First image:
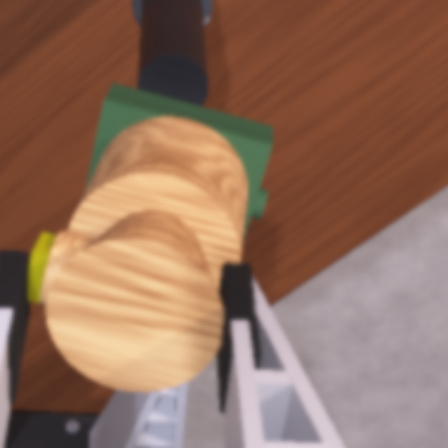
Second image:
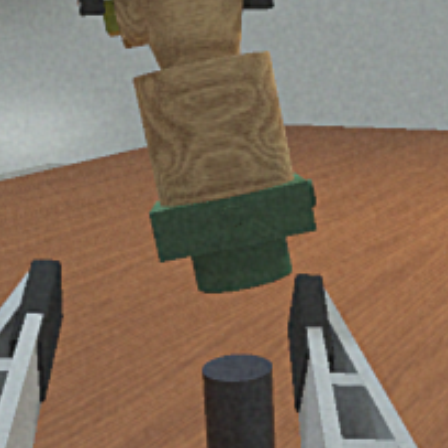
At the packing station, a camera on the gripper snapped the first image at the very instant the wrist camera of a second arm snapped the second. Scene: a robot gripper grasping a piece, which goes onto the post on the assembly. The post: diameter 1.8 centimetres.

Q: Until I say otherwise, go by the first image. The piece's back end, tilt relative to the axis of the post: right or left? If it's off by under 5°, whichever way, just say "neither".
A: left
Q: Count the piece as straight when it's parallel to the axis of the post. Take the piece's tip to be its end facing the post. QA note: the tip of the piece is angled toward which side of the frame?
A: Right
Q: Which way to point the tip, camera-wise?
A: Toward the camera.
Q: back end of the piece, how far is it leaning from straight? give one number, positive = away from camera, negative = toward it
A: -8°
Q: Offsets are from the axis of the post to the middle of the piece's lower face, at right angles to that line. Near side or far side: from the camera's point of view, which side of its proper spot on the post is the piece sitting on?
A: Far side
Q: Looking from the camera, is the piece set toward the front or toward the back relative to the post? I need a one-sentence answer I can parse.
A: It is set toward the back.
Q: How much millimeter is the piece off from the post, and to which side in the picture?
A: 2 mm to the right
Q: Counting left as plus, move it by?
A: 2 mm
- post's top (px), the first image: [173, 87]
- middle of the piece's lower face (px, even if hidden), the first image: [182, 150]
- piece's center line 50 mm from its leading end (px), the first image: [154, 250]
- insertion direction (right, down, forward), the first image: [-0.06, -0.60, 0.80]
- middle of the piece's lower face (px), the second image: [245, 280]
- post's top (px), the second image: [237, 367]
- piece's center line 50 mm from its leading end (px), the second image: [202, 73]
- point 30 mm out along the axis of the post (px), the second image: [231, 253]
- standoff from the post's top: 2.4 cm
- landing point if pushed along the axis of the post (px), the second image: [249, 372]
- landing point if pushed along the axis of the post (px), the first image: [181, 102]
